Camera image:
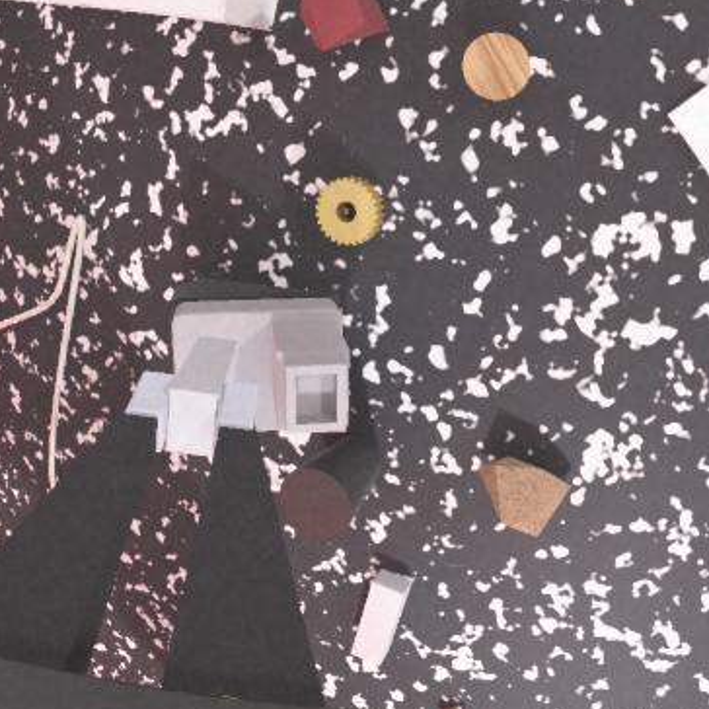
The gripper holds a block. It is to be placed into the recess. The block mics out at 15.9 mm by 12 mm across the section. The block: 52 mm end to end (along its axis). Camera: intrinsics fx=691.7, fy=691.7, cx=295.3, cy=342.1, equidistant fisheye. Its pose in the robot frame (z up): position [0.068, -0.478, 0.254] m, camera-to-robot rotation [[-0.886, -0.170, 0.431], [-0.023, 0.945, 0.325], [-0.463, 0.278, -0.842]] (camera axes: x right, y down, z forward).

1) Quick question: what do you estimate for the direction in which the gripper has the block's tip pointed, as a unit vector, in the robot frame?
[0.46, 0.08, -0.89]
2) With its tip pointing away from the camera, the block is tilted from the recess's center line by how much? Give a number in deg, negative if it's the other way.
+4.2
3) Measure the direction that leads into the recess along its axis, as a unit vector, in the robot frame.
[0.54, 0.02, -0.84]
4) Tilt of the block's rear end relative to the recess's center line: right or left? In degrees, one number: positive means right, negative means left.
-4.9
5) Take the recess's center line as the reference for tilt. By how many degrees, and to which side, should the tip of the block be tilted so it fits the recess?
4.9° to the left
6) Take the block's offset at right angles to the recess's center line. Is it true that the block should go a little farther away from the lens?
Yes
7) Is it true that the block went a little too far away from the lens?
No
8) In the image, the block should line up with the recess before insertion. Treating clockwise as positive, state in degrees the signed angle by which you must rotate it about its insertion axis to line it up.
-7.7°
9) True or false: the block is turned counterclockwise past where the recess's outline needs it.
False
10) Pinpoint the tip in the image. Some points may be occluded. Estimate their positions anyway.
(216, 362)
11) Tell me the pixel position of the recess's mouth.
(316, 399)
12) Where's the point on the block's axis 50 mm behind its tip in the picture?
(192, 421)
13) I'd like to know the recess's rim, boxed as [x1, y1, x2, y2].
[295, 373, 337, 424]
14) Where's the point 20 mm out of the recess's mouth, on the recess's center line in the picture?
(323, 424)
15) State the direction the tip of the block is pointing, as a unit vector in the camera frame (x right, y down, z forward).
[0.01, -0.25, 0.97]
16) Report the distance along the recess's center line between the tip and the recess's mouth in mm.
10.6 mm
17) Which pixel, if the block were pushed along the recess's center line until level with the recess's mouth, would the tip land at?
(217, 351)
